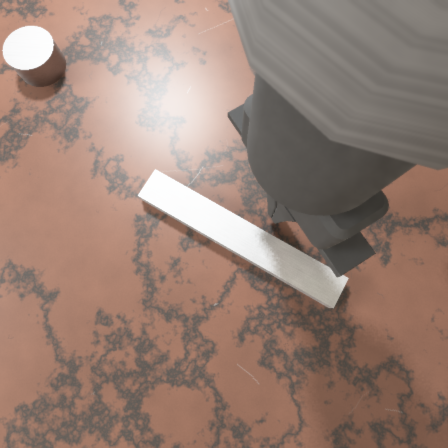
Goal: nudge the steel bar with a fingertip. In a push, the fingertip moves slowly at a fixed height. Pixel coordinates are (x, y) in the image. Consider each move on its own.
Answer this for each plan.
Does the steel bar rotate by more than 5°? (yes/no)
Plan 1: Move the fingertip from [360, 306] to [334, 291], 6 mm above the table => no
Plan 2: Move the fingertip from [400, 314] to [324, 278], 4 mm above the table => no
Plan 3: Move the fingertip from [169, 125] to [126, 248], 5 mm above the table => yes
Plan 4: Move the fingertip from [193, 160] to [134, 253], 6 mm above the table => yes
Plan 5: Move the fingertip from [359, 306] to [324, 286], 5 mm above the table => no
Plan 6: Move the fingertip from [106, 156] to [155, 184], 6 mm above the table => no
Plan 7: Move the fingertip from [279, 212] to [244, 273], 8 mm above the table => yes
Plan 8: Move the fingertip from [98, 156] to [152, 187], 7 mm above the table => no
